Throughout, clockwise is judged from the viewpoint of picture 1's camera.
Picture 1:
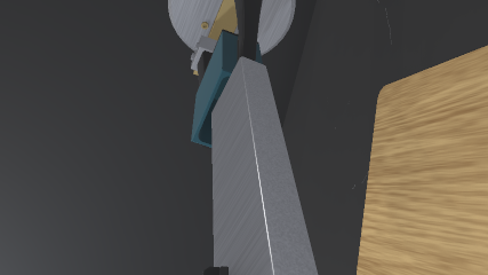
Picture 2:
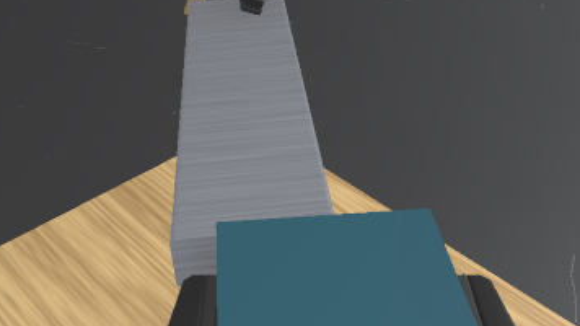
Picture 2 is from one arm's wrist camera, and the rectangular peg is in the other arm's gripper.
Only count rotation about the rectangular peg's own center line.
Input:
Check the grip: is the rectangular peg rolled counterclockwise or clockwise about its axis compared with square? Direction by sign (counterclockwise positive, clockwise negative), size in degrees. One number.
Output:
-23
